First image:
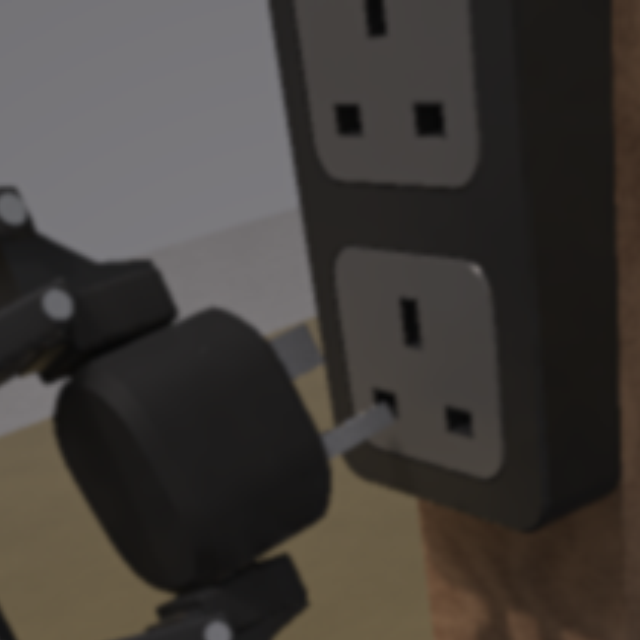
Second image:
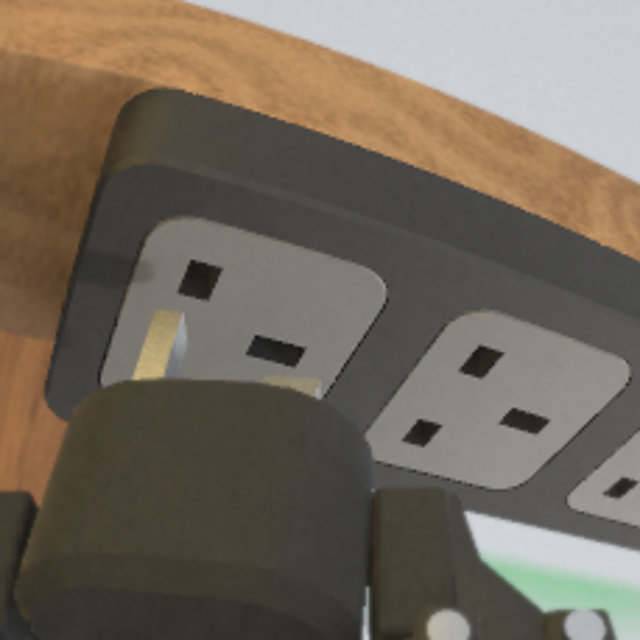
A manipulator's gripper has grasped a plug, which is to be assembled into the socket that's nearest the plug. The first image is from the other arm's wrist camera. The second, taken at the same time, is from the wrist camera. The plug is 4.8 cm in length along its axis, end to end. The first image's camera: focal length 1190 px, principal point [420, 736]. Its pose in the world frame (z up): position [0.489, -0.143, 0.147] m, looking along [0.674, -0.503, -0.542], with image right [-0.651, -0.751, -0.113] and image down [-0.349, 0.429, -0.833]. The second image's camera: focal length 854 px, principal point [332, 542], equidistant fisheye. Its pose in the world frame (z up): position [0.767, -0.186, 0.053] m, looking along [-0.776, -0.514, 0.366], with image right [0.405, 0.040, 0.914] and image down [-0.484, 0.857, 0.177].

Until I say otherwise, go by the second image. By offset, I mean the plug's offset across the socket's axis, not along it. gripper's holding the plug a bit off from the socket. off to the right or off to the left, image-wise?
to the right
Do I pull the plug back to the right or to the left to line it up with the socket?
left
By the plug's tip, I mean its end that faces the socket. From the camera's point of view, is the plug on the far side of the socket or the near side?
The near side
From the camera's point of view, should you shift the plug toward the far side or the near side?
The far side
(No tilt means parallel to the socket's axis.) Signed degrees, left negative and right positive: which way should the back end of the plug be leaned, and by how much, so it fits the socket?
+7°
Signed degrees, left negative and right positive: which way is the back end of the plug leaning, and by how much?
-7°
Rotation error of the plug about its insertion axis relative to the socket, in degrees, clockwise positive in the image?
-24
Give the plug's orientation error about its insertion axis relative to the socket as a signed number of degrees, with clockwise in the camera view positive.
-24°
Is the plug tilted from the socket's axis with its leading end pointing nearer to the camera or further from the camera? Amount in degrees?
Further, 2°
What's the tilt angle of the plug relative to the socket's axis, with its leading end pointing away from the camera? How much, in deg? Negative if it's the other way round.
2
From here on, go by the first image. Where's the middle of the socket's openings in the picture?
[415, 363]
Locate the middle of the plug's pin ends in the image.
[330, 382]
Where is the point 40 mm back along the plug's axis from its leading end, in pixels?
[157, 475]
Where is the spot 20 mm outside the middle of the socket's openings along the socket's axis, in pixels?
[333, 393]
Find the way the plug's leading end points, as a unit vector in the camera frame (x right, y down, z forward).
[0.72, -0.54, 0.44]
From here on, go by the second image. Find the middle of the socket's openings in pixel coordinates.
[234, 340]
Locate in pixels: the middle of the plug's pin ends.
[243, 380]
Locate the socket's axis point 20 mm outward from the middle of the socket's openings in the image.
[230, 433]
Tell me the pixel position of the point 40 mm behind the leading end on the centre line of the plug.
[197, 614]
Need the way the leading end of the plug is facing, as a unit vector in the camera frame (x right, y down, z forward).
[0.08, -0.83, 0.55]
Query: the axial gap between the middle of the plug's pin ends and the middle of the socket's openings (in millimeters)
15.2 mm
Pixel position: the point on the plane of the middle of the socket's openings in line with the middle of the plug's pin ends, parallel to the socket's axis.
[246, 311]
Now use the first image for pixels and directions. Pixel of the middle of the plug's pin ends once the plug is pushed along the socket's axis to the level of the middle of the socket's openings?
[392, 360]
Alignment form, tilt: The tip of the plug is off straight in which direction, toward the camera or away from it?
The tip is off straight by 2° toward the camera.
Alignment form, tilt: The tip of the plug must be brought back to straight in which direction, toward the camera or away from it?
The tip must be brought back 2° away from the camera.
